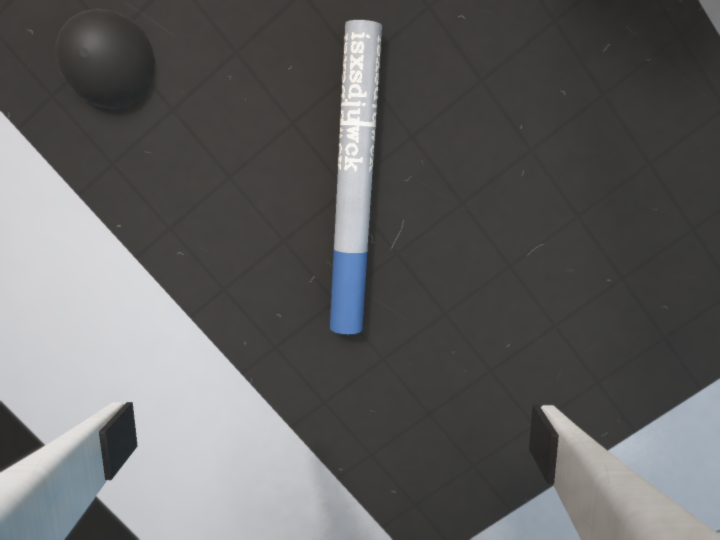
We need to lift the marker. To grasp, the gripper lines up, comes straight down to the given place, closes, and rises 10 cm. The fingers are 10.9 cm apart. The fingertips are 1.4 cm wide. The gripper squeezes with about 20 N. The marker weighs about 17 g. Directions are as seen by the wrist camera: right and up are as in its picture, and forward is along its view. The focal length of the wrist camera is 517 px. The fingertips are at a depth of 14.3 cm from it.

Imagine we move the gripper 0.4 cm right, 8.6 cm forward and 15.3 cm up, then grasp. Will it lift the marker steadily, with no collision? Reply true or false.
true

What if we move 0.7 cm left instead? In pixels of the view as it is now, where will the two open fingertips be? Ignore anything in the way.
[112, 423] and [506, 426]

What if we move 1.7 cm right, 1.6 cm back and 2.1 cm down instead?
[178, 528] and [621, 533]
